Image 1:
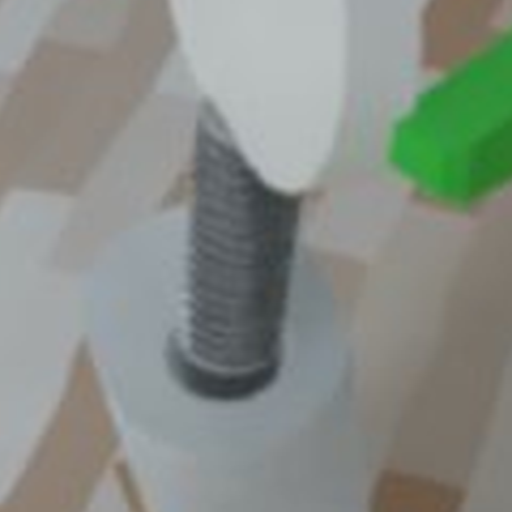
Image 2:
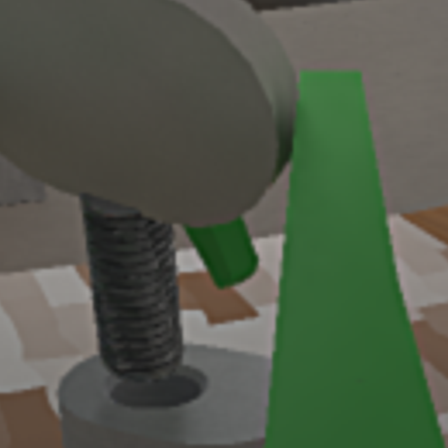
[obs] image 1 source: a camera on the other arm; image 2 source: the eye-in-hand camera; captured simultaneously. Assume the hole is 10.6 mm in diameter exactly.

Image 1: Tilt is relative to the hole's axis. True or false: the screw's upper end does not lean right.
false
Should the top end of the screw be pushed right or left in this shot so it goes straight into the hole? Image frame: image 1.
Left.
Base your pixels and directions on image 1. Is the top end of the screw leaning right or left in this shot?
Right.
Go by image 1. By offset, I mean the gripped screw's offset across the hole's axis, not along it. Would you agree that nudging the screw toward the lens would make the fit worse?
Yes
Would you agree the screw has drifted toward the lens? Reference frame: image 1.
Yes
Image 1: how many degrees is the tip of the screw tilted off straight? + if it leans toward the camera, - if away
+12°
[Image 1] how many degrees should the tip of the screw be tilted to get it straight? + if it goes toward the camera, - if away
-12°
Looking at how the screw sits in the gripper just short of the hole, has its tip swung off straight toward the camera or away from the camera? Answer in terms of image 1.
Its tip has swung 12° toward the camera.
